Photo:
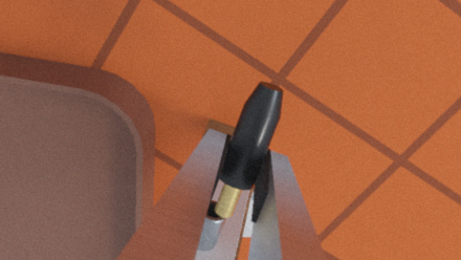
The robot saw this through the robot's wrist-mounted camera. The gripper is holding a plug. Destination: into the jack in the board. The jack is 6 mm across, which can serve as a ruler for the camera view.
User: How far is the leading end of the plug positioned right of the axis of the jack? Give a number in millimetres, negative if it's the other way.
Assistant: 3.0

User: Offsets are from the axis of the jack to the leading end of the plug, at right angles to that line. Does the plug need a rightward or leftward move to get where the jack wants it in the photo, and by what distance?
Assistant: Leftward, 3.0 mm

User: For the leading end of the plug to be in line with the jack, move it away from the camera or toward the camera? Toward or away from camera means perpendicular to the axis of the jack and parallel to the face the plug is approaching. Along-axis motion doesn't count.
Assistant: away

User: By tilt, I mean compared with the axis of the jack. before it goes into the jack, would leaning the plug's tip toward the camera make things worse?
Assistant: yes
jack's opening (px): (213, 210)
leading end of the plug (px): (222, 214)
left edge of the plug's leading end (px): (216, 212)
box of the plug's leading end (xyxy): [216, 211, 229, 218]
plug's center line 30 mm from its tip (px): (259, 119)
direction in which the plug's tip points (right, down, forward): [-0.35, 0.90, 0.24]
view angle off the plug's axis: 64°

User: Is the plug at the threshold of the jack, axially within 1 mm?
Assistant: yes
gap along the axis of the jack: 0.7 mm
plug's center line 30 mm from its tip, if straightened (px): (256, 131)
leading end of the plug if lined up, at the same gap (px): (213, 208)
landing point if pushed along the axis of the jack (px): (221, 216)
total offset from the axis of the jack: 3.1 mm
